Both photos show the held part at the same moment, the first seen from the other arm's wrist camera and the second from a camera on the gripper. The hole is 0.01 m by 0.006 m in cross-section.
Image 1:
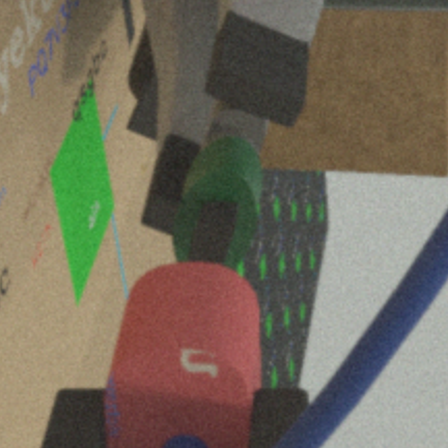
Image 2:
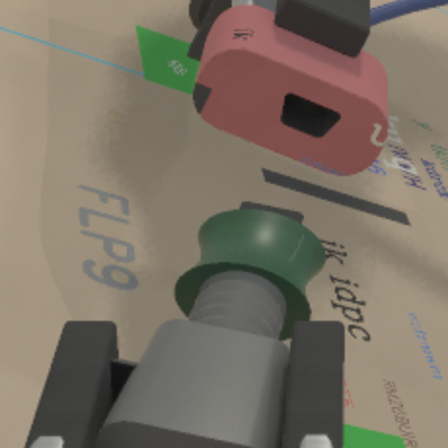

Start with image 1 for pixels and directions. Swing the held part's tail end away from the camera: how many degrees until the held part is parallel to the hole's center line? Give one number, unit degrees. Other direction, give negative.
-7

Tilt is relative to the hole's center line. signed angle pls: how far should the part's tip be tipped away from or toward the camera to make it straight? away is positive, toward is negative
+7°

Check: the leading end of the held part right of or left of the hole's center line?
Left

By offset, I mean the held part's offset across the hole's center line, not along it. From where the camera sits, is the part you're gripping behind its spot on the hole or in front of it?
Behind

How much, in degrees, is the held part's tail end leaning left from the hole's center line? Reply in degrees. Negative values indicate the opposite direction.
-1

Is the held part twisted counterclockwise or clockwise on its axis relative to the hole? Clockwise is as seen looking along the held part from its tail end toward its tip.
Counterclockwise

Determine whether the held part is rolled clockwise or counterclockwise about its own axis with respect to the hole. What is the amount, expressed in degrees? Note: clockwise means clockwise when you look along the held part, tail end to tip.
17° counterclockwise
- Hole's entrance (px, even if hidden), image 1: x=200, y=358
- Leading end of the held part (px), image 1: x=209, y=247
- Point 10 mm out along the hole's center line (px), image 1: x=208, y=307
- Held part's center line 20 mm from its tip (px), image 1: x=223, y=188
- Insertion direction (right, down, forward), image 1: [0.00, 0.34, -0.94]
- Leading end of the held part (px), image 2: x=270, y=221
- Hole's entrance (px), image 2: x=307, y=117
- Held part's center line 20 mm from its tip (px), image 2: x=241, y=306
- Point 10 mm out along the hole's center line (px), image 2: x=304, y=150
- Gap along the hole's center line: 28 mm
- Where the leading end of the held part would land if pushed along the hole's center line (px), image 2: x=283, y=117
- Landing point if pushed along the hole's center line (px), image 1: x=187, y=383

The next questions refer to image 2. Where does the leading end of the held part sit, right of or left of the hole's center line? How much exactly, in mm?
4 mm left

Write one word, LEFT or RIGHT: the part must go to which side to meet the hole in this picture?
RIGHT
